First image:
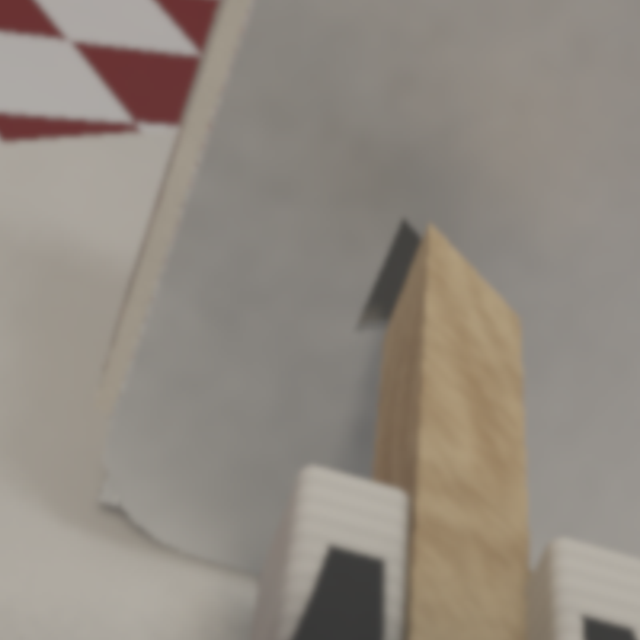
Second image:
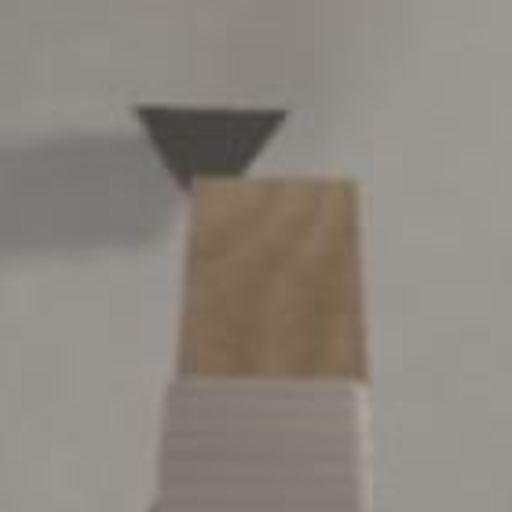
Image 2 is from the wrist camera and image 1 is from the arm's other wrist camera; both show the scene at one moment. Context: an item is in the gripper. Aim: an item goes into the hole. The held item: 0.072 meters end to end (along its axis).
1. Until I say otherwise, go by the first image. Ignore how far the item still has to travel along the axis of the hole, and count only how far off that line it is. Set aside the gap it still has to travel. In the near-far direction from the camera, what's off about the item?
It's too near the camera.

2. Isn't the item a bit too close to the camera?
Yes

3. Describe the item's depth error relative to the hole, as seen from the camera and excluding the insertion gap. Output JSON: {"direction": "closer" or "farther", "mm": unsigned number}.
{"direction": "closer", "mm": 5.6}

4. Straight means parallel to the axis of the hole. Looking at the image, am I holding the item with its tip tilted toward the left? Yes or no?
No

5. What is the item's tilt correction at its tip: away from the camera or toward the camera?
The tip needs 2° away from the camera.

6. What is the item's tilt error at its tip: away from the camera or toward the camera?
The tip is off by 2° toward the camera.

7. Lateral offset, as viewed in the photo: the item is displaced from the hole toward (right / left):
Right

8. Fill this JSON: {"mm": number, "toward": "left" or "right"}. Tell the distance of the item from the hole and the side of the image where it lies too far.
{"mm": 3.5, "toward": "right"}

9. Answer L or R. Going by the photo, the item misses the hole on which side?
R

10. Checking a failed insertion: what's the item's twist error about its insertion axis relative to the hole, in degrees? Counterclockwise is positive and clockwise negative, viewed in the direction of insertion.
3°

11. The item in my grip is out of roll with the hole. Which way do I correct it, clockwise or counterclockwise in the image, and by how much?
Clockwise, by 3°.

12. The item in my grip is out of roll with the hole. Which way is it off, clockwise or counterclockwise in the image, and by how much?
Counterclockwise, by 3°.
